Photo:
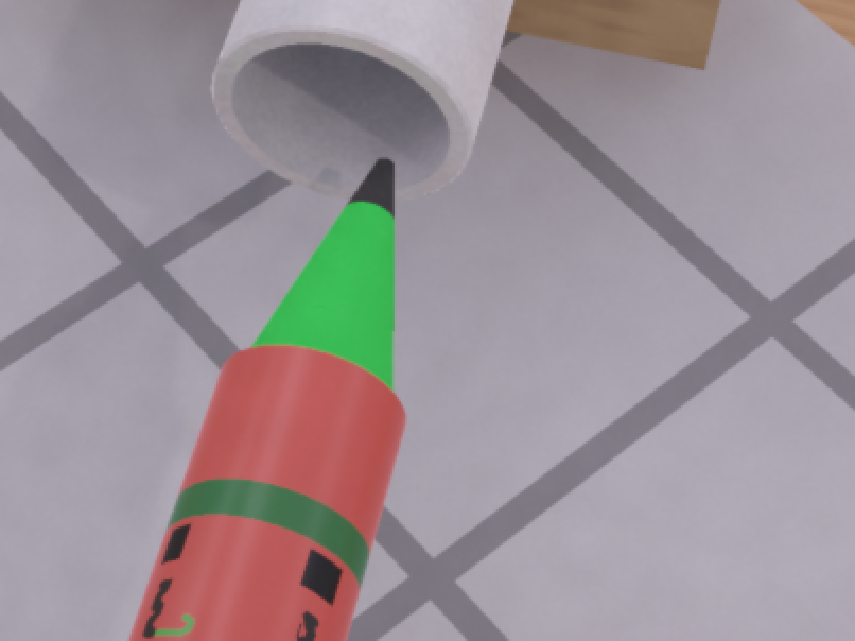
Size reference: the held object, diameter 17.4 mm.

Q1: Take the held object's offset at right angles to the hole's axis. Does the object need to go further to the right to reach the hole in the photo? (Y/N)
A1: N

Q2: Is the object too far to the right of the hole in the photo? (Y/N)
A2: Y

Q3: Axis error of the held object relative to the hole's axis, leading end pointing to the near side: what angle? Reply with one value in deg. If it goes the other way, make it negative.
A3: 0

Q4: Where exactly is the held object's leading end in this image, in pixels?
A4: (385, 163)

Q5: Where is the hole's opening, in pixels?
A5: (339, 120)

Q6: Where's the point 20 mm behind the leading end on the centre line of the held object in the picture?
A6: (334, 330)

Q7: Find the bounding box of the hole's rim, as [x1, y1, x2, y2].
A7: [231, 43, 449, 191]

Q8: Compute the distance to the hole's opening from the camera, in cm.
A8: 20.6 cm

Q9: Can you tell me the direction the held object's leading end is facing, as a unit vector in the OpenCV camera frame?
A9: [0.25, -0.77, 0.59]

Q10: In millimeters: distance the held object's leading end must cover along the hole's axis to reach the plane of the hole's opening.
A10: 3.9 mm

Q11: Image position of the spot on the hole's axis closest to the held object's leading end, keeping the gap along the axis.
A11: (330, 150)

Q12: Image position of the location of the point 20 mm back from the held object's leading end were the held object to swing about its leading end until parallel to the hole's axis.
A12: (334, 330)
